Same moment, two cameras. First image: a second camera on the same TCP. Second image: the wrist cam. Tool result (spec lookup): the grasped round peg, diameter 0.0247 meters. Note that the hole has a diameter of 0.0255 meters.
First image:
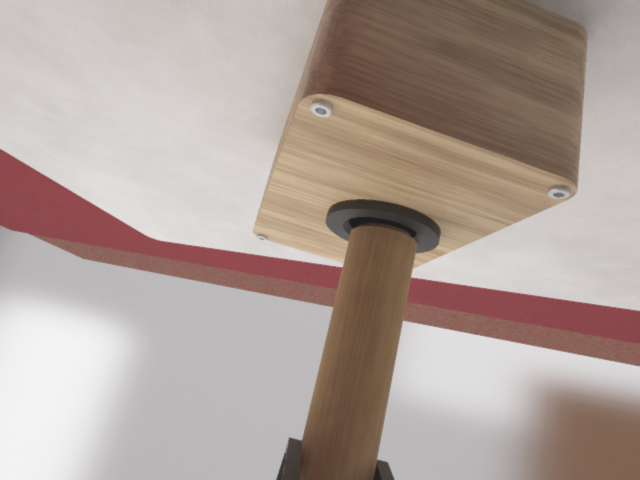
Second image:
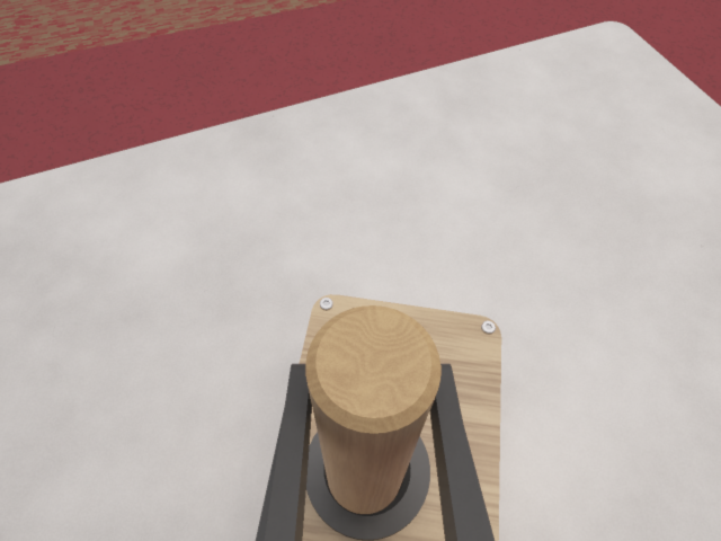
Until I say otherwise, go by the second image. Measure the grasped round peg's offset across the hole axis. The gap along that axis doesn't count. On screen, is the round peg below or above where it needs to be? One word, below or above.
below
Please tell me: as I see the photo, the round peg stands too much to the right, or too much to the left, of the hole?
Too much to the left
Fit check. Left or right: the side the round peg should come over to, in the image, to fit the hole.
Right
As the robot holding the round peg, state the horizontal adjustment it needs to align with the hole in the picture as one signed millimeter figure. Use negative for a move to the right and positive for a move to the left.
-1.1 mm
